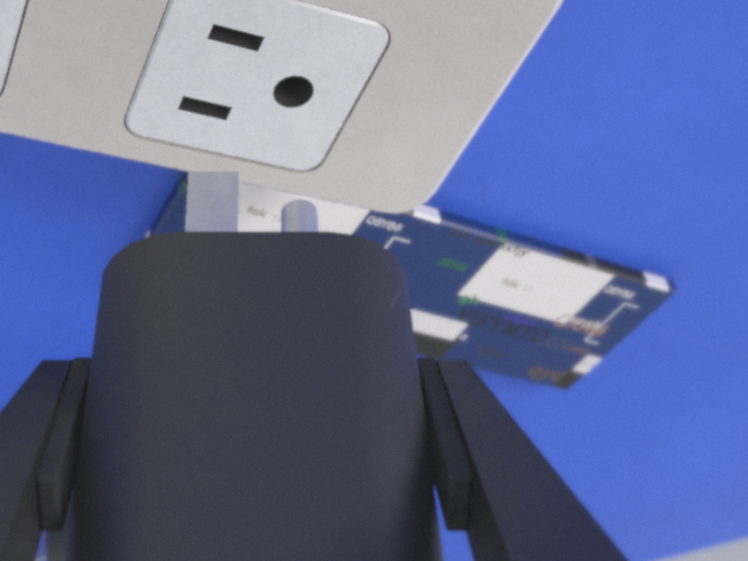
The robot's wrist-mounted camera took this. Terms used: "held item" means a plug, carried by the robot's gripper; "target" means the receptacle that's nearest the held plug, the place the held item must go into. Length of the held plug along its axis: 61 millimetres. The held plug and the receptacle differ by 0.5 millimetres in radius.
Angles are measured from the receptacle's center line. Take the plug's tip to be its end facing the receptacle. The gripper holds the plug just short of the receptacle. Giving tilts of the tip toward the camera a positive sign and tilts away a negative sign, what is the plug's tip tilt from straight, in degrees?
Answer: -1.9°

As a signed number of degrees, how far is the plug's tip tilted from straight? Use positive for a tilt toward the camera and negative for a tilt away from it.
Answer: -1.9°

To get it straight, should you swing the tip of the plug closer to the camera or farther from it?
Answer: closer

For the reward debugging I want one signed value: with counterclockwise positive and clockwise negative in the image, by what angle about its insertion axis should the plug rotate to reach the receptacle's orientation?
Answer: -20.9°

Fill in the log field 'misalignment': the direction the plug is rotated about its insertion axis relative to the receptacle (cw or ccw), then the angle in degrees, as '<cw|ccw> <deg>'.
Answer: ccw 20.9

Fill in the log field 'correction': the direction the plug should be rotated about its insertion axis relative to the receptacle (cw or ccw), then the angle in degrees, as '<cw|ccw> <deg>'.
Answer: cw 20.9

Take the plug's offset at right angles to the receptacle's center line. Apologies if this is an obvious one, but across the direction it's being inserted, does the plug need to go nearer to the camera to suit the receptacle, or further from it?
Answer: nearer

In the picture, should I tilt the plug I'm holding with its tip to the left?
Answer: Yes

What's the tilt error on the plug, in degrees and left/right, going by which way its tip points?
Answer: 5.3° right

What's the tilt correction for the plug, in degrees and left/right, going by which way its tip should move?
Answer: 5.3° left

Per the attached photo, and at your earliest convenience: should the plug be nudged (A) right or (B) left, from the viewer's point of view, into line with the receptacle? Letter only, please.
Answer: A

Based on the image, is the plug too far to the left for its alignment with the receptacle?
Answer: Yes

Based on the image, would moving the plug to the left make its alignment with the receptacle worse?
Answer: Yes
